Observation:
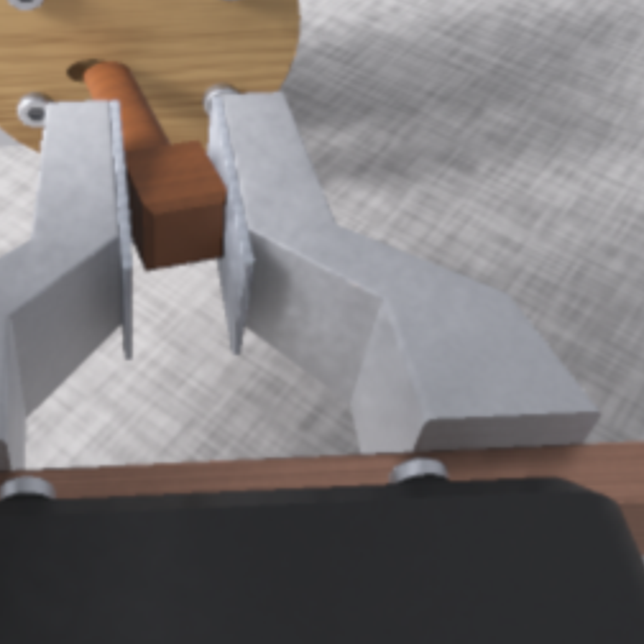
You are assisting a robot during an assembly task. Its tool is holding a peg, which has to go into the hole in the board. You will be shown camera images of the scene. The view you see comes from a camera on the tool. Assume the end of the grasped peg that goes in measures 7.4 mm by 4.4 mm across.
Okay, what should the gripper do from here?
Tilt the peg's tail end 11° left and 8° farther from the camera, pivoting on its tip. Move the peg 0.25 cm left. Then push it straight in.
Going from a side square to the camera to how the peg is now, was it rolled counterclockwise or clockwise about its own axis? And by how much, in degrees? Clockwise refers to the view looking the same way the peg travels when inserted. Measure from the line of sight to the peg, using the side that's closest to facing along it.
Clockwise, 21°
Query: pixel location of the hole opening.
(90, 71)
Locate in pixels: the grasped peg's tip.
(107, 74)
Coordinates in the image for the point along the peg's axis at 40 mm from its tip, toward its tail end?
(181, 222)
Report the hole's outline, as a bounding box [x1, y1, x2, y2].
[66, 59, 115, 83]
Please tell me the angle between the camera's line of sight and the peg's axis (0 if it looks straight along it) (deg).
30°
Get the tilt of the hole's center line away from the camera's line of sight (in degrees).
36°
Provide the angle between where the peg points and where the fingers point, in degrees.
16°
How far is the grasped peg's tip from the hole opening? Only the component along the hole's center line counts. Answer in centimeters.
0.09 cm
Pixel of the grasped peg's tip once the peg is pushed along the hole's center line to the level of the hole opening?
(107, 71)
